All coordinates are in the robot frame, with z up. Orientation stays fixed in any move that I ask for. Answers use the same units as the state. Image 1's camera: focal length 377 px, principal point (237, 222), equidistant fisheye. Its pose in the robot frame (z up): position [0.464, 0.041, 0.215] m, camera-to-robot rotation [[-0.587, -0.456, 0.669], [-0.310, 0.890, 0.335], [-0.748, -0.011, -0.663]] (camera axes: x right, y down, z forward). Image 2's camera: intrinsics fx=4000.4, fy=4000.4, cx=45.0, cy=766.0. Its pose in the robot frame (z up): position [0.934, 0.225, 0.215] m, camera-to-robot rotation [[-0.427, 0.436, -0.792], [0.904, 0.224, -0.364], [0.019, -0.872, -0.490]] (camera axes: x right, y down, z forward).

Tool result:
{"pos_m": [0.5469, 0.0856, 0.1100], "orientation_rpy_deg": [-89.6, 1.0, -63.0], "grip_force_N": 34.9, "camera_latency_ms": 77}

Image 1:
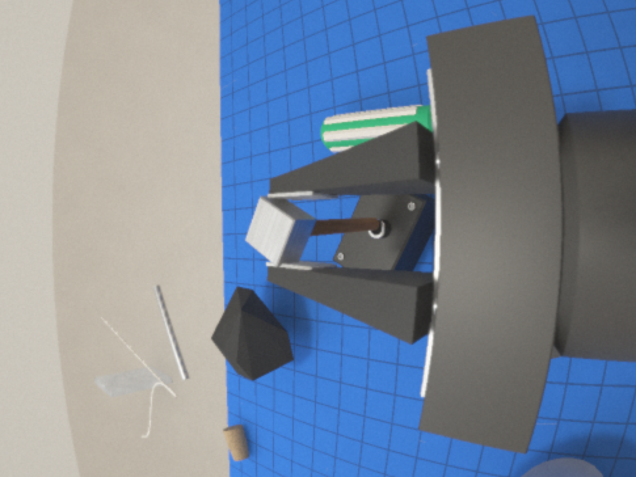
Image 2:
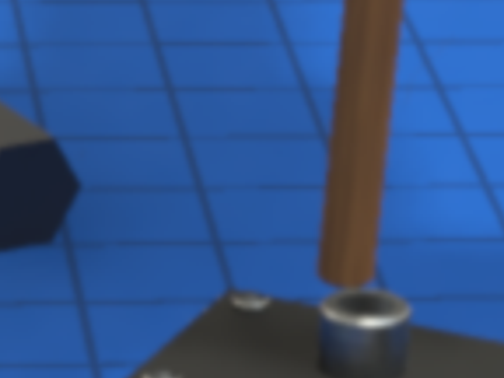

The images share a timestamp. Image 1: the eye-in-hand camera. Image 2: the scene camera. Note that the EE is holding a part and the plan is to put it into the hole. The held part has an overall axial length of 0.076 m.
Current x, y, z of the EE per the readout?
[0.5469, 0.0856, 0.1100]

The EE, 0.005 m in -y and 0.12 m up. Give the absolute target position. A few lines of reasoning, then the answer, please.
Now at [0.5469, 0.0856, 0.1100]
Move by [0.0000, -0.0050, 0.1200]
x: 0.5469 + 0.0000 = 0.5469
y: 0.0856 - 0.0050 = 0.0806
z: 0.1100 + 0.1200 = 0.2300
Answer: [0.5469, 0.0806, 0.2300]
